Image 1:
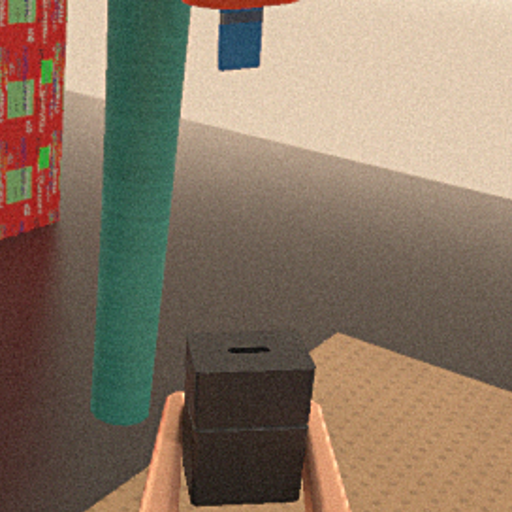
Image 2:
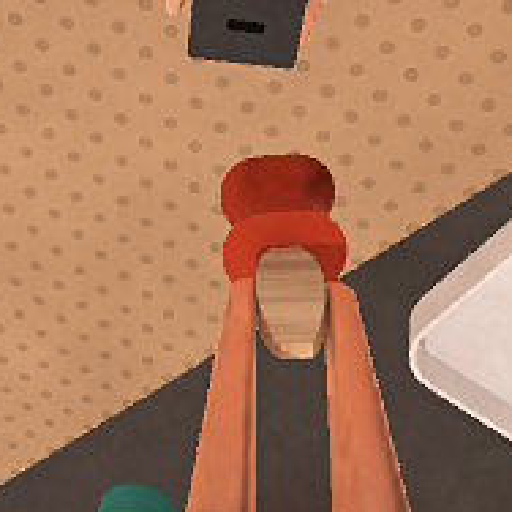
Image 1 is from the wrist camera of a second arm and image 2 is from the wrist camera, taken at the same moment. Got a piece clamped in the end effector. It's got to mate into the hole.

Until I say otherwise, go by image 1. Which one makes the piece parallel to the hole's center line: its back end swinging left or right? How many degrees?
1° right

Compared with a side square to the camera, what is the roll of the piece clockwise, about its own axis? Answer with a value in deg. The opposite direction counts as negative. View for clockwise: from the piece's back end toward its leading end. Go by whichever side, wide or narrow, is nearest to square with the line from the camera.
-20

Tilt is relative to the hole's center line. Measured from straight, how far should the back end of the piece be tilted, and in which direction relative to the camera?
7°, away from the camera

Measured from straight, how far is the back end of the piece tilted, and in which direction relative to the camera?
7°, toward the camera

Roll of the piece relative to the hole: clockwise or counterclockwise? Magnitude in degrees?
10° counterclockwise

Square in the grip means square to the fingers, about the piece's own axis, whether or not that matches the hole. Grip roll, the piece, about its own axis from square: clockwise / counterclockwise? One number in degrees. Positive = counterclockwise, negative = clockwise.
5
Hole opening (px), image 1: (248, 350)
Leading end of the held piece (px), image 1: (238, 68)
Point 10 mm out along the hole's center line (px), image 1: (253, 285)
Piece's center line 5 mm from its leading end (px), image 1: (240, 23)
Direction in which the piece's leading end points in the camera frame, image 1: [0.02, 0.76, 0.65]
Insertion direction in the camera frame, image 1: [0.00, 0.83, 0.55]
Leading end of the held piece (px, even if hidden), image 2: (273, 166)
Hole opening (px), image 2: (246, 26)
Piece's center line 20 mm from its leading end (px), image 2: (283, 244)
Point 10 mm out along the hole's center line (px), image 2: (245, 58)
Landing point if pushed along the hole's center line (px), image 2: (272, 26)
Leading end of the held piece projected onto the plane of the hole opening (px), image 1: (222, 352)
